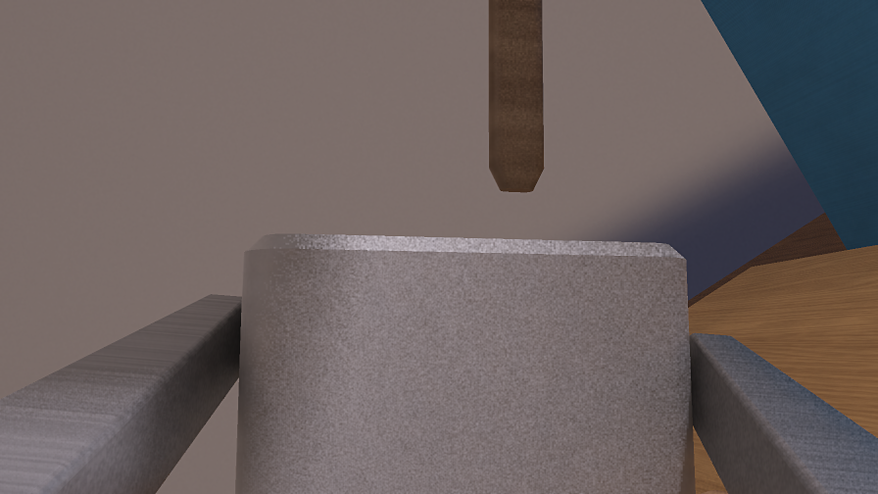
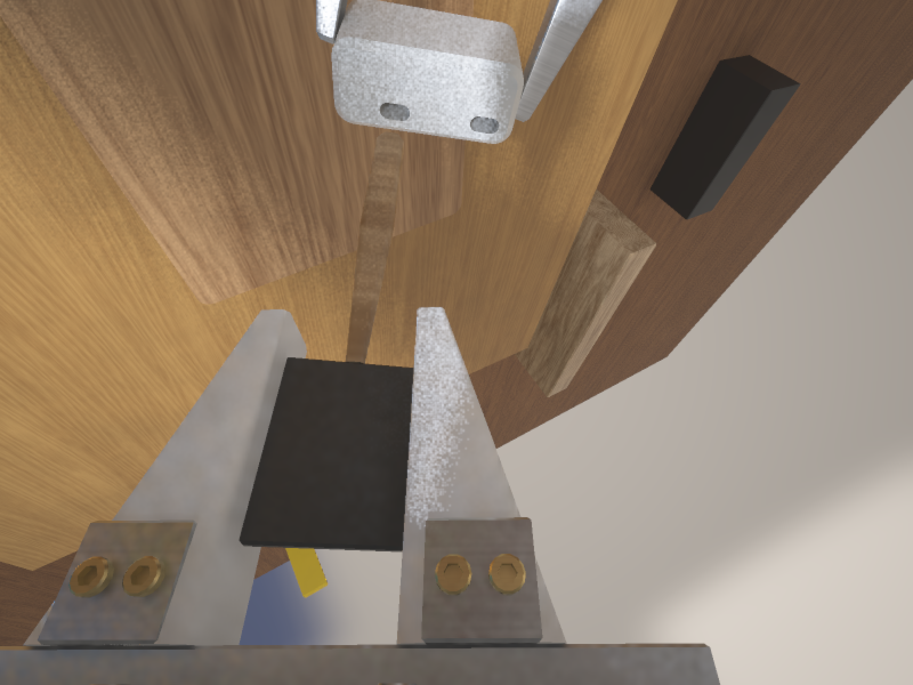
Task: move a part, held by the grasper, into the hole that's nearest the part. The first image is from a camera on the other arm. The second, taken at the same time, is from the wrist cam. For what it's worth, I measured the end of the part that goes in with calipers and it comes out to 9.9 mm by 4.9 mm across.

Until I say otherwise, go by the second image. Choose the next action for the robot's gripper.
Shift the part 2.7 mm nearer to the camera. Then push it straight in.

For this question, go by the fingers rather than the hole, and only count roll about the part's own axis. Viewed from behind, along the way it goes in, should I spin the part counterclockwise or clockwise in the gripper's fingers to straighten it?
counterclockwise
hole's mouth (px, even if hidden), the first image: (520,255)
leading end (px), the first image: (516,190)
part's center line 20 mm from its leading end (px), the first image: (515,81)
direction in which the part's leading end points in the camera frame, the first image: [-0.01, 0.99, -0.13]
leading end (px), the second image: (391,136)
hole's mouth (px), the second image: (394,111)
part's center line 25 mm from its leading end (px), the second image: (384,178)
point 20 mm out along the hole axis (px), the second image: (390,142)
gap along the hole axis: 11.9 mm
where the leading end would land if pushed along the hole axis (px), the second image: (393,118)
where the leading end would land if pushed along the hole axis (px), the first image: (517,257)

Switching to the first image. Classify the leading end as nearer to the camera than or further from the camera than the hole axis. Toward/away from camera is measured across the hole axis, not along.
further
